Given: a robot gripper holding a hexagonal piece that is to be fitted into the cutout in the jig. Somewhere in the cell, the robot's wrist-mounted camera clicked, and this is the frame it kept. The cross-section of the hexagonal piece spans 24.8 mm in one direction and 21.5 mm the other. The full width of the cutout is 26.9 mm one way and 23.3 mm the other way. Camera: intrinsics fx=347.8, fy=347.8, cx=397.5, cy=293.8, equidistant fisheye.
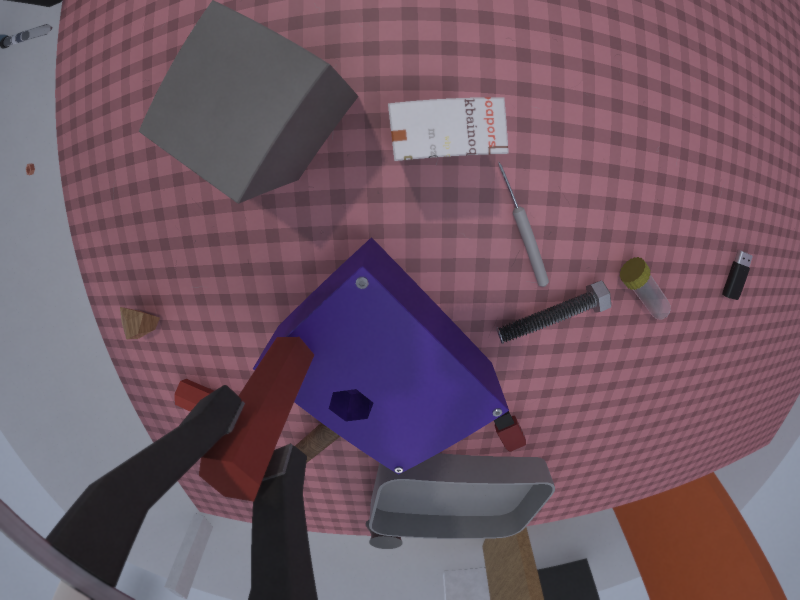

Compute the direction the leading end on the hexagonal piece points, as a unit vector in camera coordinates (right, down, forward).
[0.02, -0.37, 0.93]
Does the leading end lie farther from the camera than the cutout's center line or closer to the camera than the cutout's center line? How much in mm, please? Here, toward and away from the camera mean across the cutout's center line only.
Closer, 23 mm
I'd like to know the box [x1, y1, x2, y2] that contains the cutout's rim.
[329, 389, 372, 421]
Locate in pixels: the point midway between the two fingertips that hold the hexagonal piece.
(253, 431)
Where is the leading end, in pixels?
(292, 355)
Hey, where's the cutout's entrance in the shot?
(350, 405)
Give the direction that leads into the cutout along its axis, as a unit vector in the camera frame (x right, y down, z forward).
[0.01, -0.41, 0.91]
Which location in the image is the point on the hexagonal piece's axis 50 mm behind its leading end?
(258, 418)
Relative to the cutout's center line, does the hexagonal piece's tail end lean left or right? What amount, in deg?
Left, 2°
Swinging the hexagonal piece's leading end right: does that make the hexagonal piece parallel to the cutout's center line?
No
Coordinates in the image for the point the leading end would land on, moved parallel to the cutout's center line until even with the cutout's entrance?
(292, 354)
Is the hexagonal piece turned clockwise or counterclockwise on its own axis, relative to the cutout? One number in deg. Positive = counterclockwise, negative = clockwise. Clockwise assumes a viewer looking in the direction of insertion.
-9
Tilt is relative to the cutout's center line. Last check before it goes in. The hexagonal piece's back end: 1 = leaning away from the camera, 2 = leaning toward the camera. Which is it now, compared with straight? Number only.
2
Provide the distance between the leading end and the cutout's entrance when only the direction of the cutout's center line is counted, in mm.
1 mm
